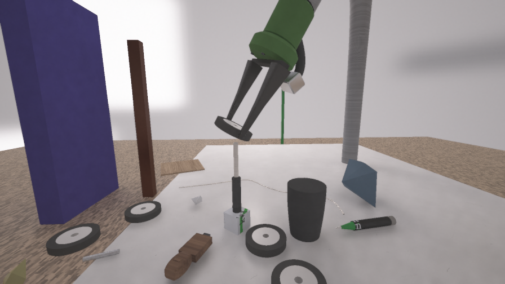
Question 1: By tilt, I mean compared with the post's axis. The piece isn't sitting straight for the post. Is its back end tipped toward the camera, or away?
Toward
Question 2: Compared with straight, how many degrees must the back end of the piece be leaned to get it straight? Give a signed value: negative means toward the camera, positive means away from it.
+3°
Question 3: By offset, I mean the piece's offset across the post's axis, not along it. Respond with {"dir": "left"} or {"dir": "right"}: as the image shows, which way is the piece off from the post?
{"dir": "left"}
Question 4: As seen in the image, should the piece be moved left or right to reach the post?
Right
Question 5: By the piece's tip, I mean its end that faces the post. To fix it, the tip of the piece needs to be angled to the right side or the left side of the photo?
It needs to be angled to the right side.
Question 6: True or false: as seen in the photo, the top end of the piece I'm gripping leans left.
False
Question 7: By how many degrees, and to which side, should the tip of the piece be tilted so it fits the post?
28° to the right
